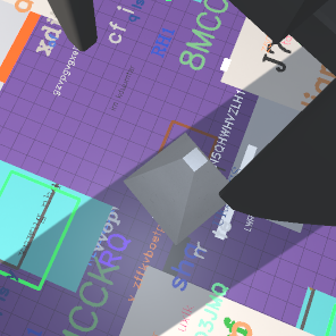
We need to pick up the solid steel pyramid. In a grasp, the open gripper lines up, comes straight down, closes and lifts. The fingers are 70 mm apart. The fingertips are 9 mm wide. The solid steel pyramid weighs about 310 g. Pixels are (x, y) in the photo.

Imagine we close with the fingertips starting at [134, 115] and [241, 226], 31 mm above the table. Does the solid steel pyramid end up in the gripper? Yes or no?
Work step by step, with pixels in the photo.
Way in: clear.
The fingers overlap it by 21 mm from their tips.
Width at the pads: 21 mm
Once gripped, the pads press on it about 20° from head-on.
Weight: about 310 g
Center of mass: [184, 180], 1 mm horizontally from the middle of where it's gripped
The pads can hold that.
Answer: Yes
